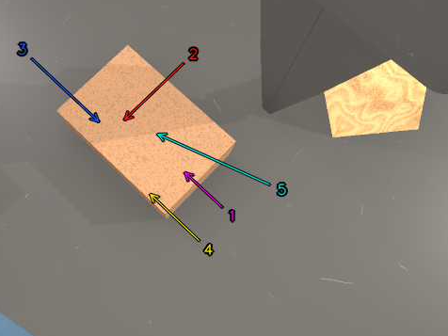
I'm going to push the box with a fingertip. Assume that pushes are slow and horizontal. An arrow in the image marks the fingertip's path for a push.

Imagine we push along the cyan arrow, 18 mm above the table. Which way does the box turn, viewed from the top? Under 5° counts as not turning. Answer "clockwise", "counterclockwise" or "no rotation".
no rotation
